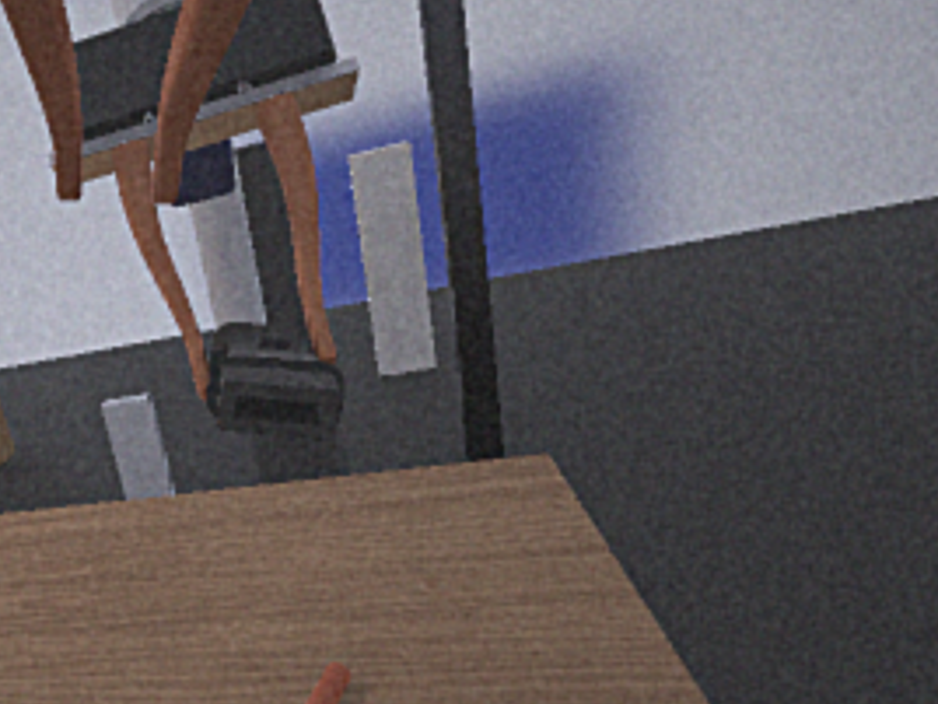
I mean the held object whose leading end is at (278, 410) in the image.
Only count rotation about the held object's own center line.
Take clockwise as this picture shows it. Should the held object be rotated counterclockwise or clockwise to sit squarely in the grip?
counterclockwise
